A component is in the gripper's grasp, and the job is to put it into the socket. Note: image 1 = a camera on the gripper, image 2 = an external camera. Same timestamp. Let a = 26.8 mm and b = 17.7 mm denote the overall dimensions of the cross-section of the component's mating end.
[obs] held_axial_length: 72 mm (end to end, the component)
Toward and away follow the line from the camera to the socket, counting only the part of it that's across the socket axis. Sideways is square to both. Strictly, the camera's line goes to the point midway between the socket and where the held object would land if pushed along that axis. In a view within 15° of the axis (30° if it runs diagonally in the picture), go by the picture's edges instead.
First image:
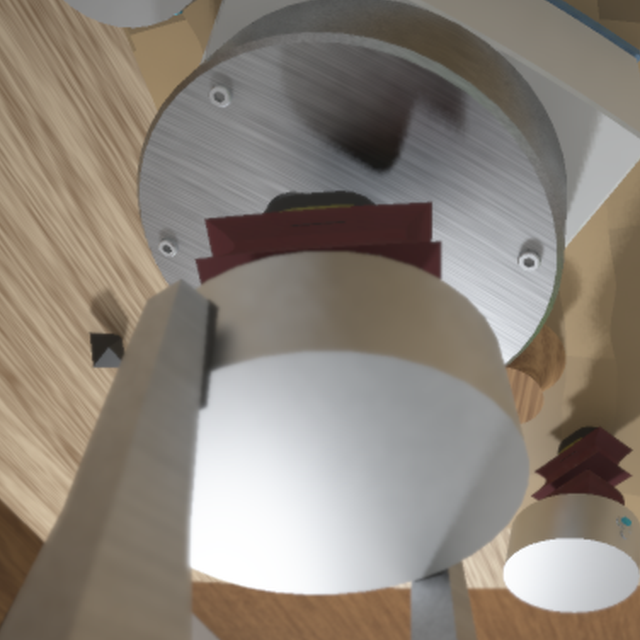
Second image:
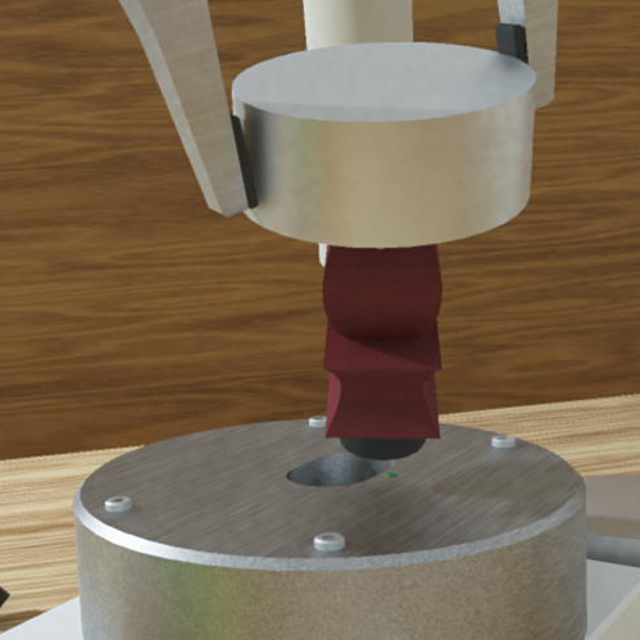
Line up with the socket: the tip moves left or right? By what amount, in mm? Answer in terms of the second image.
left, 9 mm
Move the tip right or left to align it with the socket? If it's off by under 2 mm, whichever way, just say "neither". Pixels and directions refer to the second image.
left
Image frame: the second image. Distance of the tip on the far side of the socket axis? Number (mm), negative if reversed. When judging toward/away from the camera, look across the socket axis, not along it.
-5
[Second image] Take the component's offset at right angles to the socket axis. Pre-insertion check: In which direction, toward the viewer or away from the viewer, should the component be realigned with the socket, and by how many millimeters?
Away from the viewer, 5 mm
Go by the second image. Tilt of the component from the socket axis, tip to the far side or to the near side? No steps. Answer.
far side
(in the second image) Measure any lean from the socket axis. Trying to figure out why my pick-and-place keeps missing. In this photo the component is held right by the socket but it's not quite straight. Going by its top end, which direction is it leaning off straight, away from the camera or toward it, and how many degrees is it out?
Toward the camera, 17°
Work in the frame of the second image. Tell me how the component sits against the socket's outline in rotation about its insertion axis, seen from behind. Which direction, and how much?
Counterclockwise, 28 degrees
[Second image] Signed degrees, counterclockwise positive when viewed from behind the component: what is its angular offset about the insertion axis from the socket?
+28
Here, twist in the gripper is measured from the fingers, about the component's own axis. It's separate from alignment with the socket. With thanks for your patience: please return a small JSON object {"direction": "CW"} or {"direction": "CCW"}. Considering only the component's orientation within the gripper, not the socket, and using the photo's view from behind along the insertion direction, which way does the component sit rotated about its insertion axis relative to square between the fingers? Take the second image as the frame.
{"direction": "CW"}
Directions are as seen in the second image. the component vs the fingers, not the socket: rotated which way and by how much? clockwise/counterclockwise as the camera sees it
clockwise, 31°
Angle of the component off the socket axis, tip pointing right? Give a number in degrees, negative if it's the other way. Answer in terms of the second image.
-1
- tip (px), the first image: (321, 226)
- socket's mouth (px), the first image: (318, 234)
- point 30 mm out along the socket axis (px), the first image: (276, 316)
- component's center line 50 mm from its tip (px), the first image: (323, 389)
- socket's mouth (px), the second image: (340, 468)
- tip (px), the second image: (382, 427)
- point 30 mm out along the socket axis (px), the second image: (335, 327)
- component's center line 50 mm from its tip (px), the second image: (381, 193)
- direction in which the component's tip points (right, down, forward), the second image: [0.06, 0.90, 0.42]
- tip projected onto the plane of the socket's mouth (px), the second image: (383, 474)
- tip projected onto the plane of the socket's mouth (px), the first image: (334, 203)
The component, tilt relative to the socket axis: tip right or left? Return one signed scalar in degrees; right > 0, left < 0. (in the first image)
-14
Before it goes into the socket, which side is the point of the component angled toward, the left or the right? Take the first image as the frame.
It's angled toward the left.
